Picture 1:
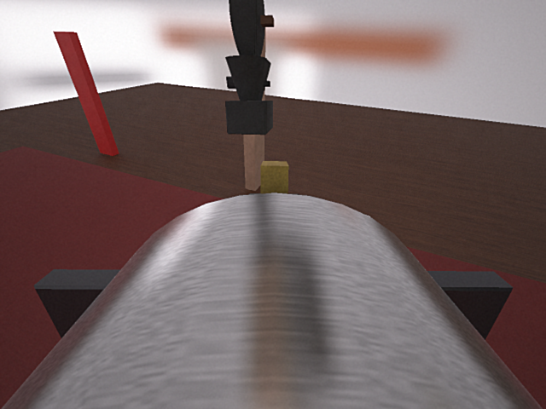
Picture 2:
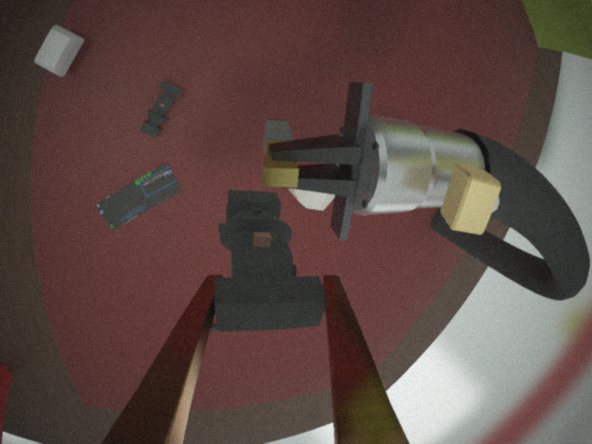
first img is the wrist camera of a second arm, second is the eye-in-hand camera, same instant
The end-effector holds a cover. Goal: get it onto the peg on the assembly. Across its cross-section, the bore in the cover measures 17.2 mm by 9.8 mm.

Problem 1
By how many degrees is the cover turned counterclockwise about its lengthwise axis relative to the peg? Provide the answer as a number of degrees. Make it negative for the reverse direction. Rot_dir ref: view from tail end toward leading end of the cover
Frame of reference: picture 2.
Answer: -6
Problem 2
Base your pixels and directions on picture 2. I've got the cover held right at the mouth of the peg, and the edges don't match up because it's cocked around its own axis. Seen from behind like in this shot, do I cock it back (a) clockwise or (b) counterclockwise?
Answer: b
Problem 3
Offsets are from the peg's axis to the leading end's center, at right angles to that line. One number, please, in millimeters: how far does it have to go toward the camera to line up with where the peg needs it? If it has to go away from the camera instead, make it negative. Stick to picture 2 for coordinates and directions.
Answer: +9.9 mm
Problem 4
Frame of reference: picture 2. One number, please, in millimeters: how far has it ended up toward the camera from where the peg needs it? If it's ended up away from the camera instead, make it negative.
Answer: -9.9 mm
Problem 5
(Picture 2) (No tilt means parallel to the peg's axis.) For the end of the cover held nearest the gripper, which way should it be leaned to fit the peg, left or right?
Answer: left
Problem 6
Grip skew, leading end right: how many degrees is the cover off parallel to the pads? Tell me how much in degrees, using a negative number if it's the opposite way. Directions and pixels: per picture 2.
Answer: -14
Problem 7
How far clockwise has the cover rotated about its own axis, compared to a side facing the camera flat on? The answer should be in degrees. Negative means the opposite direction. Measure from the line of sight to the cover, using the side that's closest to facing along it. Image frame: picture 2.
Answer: 13
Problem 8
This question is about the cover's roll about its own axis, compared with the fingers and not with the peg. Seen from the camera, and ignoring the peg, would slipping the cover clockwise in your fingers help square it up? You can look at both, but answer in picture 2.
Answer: No
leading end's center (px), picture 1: (252, 130)
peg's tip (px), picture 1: (274, 163)
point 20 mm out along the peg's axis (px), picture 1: (274, 106)
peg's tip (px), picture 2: (280, 177)
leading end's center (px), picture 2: (251, 205)
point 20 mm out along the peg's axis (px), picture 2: (281, 194)
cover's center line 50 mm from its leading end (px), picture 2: (264, 282)
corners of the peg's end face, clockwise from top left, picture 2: (263, 168), (298, 169), (297, 187), (262, 186)
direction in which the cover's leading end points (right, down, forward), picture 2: [-0.23, -0.50, 0.84]
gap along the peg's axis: 12.0 mm
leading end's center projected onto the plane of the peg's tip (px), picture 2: (252, 195)
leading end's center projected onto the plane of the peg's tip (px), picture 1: (252, 160)
